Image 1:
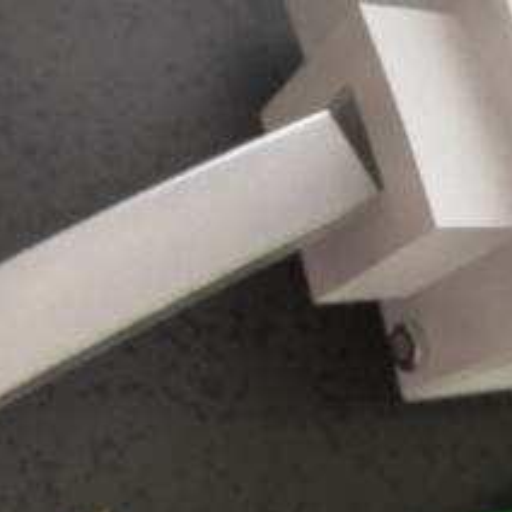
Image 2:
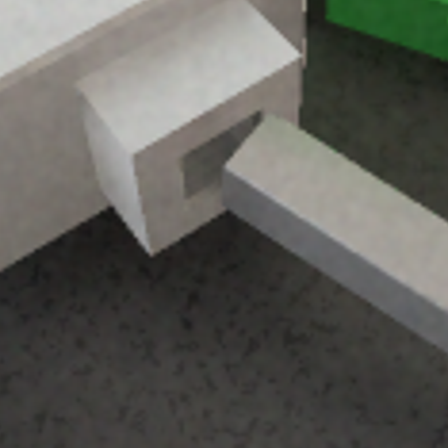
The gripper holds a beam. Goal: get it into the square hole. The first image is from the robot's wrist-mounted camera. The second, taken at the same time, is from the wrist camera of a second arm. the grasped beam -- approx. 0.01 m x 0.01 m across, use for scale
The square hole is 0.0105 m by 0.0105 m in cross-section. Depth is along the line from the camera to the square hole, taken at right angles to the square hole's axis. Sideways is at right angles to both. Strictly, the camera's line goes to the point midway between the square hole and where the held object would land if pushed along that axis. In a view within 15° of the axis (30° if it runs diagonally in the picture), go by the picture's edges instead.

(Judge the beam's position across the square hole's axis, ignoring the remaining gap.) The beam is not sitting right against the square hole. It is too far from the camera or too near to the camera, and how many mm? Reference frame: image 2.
Too near to the camera, by 1 mm.
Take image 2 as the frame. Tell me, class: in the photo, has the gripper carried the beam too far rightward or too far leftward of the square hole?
It has carried it too far rightward.
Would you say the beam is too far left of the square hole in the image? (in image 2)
No
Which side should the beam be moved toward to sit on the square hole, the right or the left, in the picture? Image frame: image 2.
left
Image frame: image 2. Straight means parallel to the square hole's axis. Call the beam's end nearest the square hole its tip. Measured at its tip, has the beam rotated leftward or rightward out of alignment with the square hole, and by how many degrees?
Leftward, 15.8°
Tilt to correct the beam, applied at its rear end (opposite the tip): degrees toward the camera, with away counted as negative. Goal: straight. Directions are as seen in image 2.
13.1°
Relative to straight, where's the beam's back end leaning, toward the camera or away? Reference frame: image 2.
It's leaning away from the camera.
